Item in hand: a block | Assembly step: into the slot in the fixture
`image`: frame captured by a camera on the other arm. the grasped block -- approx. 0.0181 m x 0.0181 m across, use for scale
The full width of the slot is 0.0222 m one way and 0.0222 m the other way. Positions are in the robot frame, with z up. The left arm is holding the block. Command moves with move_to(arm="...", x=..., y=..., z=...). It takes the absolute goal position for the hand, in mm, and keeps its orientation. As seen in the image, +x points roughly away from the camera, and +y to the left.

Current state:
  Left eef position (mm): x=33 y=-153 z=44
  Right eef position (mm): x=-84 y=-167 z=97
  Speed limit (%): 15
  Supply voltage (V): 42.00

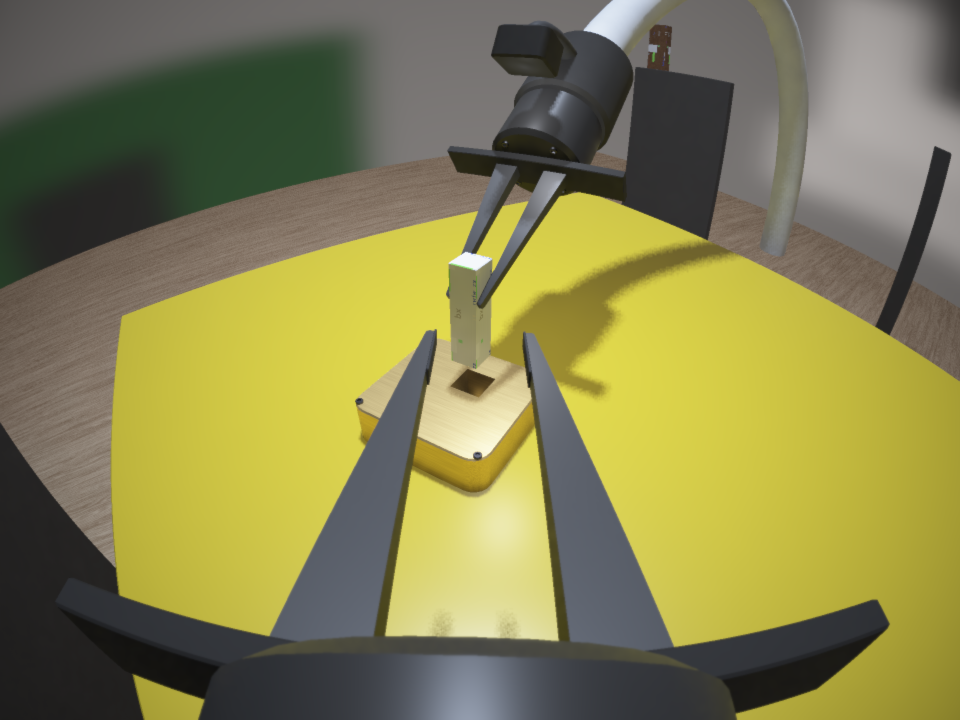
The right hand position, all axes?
x=-84 y=-167 z=97
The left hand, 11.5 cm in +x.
move_to(arm="left", x=148, y=-153, z=44)
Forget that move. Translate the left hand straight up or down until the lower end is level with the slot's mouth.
move_to(arm="left", x=33, y=-153, z=24)
